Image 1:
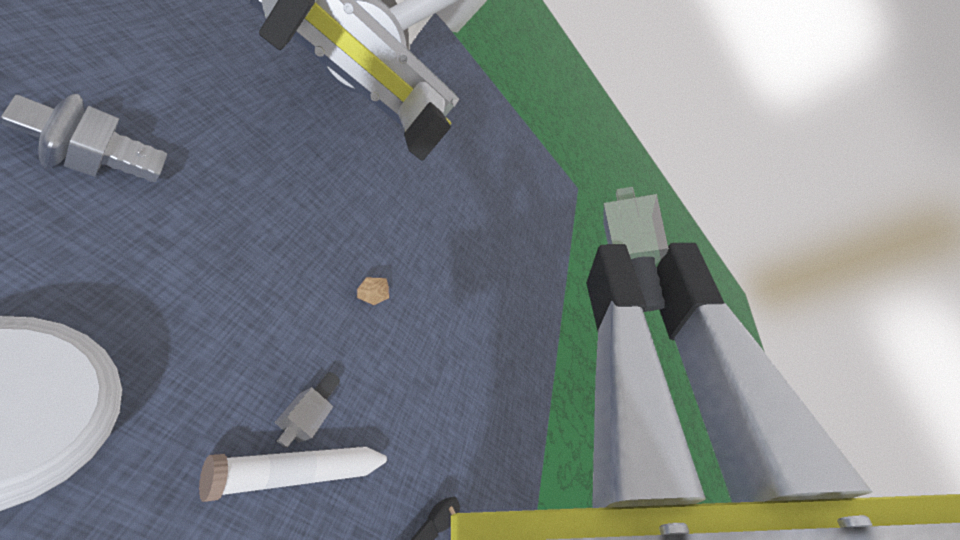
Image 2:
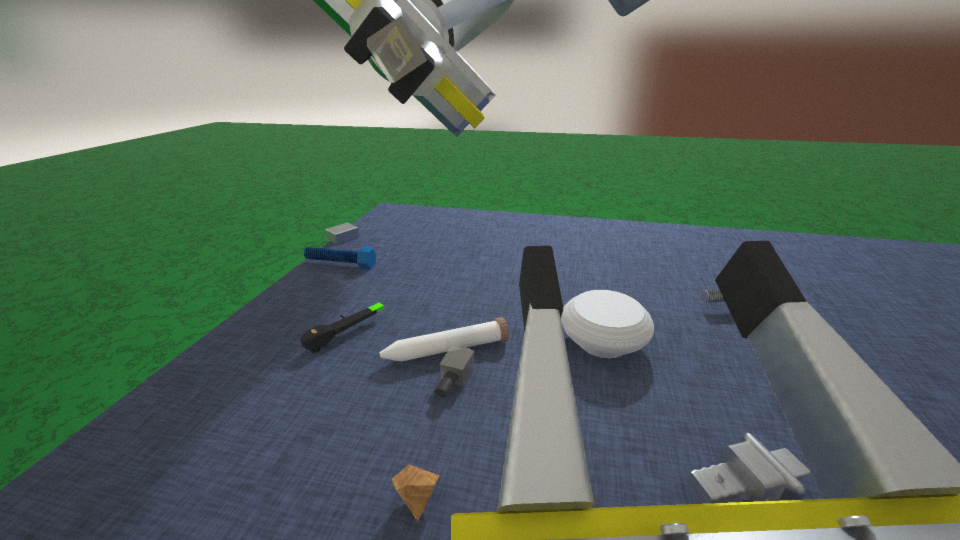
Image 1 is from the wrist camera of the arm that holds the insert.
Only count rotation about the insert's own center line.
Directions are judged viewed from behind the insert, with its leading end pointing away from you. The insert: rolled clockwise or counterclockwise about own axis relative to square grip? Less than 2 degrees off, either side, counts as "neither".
Counterclockwise
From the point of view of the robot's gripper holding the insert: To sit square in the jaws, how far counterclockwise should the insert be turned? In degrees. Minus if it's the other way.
-16
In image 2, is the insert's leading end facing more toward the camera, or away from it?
Toward
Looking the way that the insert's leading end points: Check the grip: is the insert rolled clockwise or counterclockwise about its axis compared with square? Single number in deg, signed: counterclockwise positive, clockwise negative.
16
